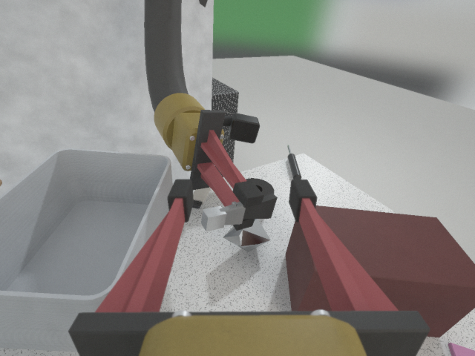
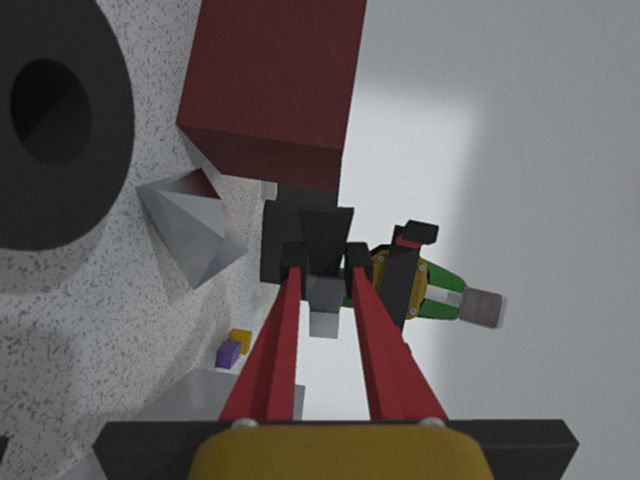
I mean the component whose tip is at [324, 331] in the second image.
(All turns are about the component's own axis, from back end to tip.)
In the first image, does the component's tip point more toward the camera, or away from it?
Toward

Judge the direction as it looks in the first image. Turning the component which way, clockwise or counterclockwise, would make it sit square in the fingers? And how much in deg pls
7° clockwise

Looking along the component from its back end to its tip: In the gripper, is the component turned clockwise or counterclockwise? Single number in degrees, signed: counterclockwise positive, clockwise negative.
-7

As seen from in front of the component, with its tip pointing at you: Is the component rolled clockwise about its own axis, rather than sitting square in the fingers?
No
